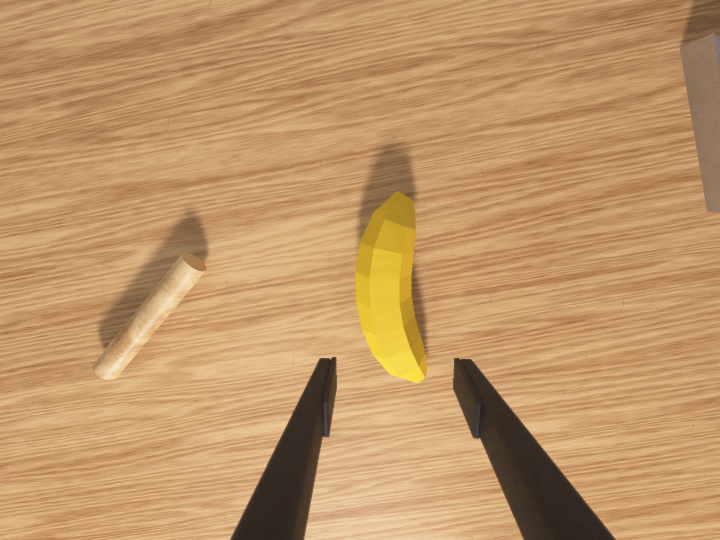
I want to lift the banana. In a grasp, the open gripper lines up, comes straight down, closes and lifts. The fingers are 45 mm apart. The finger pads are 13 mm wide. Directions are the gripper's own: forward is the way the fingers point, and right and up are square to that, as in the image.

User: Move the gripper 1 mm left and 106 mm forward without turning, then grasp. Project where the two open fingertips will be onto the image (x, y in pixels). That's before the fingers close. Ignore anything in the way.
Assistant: (348, 294) and (418, 294)

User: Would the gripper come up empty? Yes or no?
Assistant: No
